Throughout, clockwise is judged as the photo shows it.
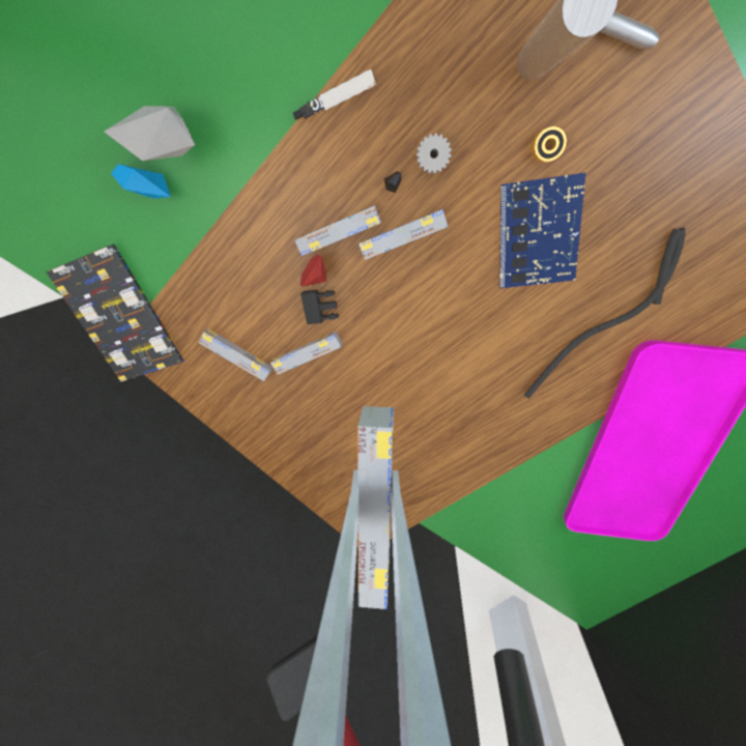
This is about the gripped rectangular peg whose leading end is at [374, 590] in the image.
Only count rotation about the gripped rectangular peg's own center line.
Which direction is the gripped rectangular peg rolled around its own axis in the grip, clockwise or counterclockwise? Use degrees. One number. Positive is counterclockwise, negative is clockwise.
-4
